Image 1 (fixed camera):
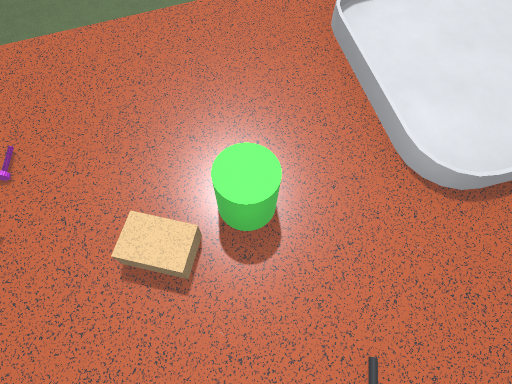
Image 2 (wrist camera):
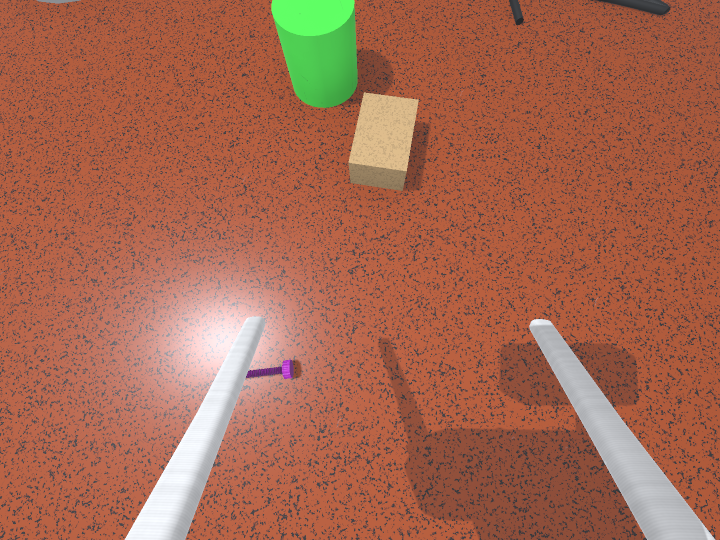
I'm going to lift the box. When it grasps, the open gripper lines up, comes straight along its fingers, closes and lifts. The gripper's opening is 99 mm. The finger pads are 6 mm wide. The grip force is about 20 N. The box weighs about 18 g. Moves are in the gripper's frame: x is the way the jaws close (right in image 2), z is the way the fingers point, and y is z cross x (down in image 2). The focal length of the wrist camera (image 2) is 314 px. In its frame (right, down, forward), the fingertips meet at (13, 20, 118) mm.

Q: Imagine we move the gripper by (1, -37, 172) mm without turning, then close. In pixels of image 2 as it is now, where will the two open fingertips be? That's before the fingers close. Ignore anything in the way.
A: (318, 124) and (450, 123)

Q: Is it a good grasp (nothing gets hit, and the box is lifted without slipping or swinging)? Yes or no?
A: Yes
